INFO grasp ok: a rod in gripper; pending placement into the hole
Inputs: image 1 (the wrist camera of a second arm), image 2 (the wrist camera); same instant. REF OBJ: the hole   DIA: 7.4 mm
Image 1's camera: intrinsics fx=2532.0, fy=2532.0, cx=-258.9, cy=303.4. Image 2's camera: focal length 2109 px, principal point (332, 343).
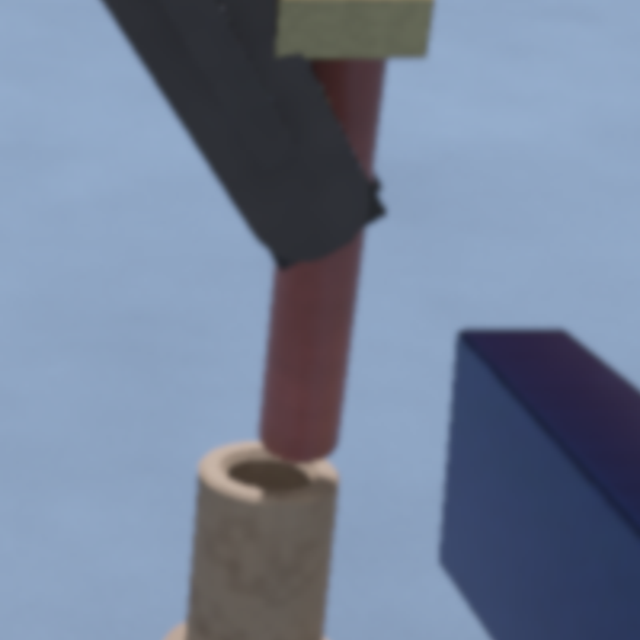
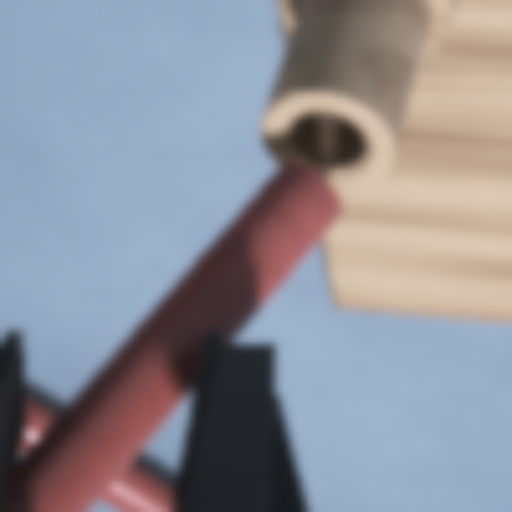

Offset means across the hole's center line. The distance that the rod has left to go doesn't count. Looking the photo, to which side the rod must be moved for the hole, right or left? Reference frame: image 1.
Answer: Left
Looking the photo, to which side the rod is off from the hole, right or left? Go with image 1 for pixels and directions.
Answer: Right
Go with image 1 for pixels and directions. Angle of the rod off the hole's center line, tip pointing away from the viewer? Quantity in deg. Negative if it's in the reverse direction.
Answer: 20
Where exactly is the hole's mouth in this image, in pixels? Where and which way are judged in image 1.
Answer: (269, 469)
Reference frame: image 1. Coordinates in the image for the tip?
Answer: (298, 434)
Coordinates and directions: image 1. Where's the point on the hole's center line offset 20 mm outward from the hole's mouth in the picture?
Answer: (288, 261)
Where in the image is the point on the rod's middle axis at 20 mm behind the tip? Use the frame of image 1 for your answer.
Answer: (317, 265)
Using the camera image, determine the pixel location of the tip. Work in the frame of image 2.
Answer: (308, 192)
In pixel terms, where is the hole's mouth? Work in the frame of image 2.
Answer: (325, 145)
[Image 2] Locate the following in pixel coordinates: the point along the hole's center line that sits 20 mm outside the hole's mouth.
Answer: (275, 311)
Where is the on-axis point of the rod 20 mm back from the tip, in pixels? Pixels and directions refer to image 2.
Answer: (181, 338)
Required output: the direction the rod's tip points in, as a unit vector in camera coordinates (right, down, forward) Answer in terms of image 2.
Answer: [0.54, -0.66, 0.52]
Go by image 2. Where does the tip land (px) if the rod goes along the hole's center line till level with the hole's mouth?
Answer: (318, 161)
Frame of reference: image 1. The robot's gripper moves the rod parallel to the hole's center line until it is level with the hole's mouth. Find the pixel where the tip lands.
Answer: (294, 475)
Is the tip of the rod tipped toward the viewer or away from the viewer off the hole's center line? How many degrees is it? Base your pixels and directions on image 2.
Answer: 5° toward
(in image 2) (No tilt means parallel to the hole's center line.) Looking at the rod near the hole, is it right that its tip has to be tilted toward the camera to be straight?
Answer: No
